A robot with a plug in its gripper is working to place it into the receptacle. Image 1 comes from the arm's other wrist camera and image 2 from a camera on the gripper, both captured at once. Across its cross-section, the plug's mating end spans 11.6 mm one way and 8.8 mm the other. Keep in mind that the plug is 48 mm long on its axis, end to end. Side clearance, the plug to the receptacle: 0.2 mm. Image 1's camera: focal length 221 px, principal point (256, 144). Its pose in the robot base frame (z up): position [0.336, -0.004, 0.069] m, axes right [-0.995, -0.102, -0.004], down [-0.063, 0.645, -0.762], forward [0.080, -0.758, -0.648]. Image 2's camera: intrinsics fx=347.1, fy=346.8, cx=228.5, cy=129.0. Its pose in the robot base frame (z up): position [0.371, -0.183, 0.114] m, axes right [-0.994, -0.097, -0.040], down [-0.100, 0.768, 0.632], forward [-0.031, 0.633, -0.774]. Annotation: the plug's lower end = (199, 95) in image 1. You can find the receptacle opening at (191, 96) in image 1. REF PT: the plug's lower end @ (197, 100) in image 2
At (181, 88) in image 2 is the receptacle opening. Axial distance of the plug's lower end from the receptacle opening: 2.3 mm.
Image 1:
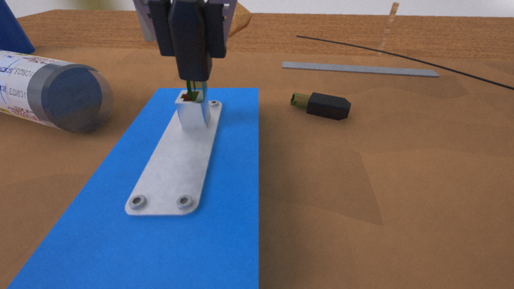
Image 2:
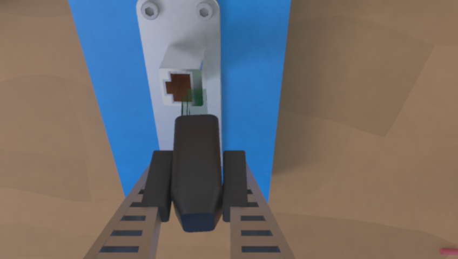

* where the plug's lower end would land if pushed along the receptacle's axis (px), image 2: (198, 96)
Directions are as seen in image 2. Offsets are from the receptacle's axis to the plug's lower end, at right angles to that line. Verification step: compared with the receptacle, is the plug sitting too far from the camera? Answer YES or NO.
YES
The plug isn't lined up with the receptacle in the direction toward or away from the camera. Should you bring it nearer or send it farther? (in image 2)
Nearer
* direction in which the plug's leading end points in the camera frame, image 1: [-0.10, 0.64, 0.76]
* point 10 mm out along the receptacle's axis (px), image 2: (177, 104)
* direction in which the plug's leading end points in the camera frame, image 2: [-0.06, -0.75, 0.66]
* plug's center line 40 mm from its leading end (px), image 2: (198, 198)
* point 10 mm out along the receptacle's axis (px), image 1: (187, 79)
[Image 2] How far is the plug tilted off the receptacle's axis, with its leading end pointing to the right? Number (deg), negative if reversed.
-8
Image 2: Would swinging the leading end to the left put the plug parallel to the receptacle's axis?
no
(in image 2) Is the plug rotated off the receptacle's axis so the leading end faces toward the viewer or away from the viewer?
toward
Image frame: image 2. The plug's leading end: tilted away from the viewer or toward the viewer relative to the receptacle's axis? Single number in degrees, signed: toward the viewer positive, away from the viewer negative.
8
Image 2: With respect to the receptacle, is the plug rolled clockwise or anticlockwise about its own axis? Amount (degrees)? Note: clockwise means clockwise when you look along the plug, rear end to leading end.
0°
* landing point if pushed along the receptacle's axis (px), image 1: (200, 99)
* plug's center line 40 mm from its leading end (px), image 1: (189, 17)
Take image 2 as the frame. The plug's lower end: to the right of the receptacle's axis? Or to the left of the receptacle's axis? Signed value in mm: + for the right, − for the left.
6.7
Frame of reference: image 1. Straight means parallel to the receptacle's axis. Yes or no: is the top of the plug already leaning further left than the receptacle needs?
no
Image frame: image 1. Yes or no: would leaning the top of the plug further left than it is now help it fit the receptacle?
yes
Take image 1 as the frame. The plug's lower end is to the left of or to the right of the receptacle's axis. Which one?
right
